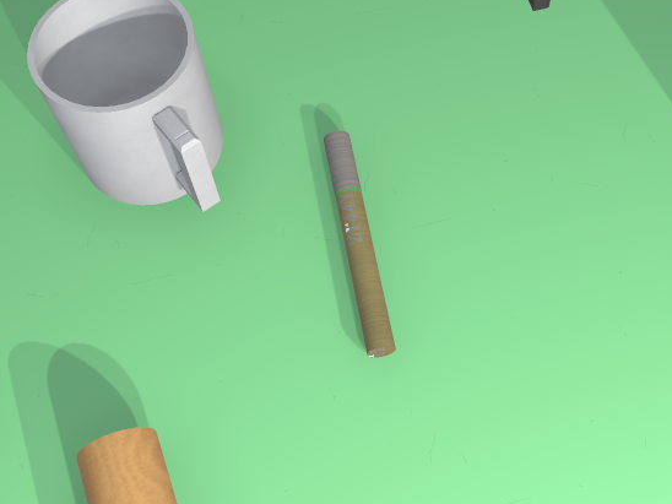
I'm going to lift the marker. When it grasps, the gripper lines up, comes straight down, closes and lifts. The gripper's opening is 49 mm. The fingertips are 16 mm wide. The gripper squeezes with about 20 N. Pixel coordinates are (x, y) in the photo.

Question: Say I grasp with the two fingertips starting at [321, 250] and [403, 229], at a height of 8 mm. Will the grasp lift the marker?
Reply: Yes.
